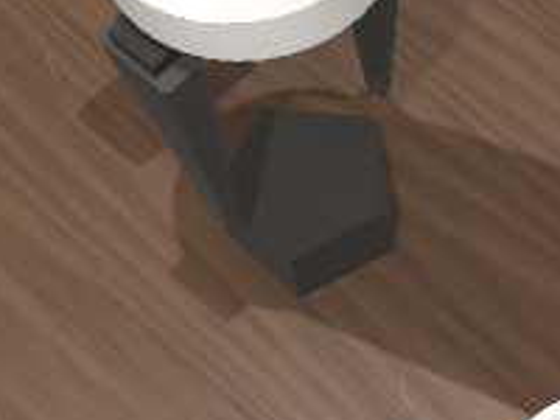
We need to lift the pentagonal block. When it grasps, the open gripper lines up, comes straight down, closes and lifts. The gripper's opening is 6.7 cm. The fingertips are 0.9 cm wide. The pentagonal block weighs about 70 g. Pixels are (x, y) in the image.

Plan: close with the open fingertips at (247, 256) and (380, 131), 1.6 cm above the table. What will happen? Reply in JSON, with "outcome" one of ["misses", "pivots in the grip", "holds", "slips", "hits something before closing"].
{"outcome": "holds"}
